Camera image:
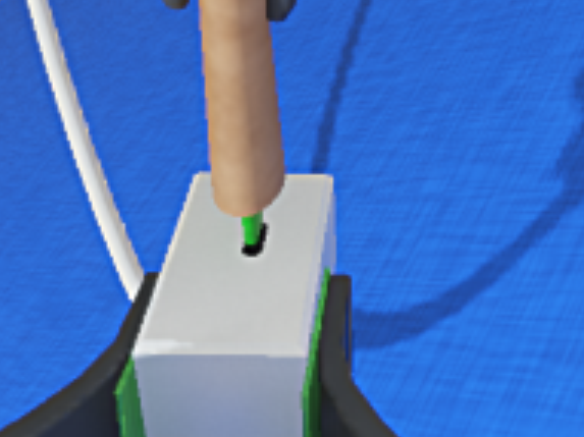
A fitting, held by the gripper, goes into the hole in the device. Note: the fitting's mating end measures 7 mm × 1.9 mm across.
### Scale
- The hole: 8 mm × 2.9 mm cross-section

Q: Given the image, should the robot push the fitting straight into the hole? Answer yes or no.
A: Yes. It's lined up and straight, so guide it straight in.
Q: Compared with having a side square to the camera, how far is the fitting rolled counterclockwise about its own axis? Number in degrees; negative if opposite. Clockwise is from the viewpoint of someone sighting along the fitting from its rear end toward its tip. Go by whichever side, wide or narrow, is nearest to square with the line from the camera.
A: -11.1
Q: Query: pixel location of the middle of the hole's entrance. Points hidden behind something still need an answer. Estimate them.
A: (255, 238)
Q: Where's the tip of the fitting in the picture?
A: (253, 229)
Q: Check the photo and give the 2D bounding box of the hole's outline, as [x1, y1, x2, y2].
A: [241, 221, 268, 256]
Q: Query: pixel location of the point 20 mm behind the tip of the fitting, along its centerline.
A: (242, 98)
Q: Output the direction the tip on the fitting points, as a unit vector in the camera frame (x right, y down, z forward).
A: [-0.01, 0.86, 0.51]
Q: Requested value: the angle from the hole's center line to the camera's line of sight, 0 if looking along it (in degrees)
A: 54.1
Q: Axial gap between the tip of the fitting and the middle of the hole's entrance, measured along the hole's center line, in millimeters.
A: 1 mm
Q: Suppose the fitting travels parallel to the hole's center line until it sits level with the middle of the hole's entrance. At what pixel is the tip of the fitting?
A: (254, 236)
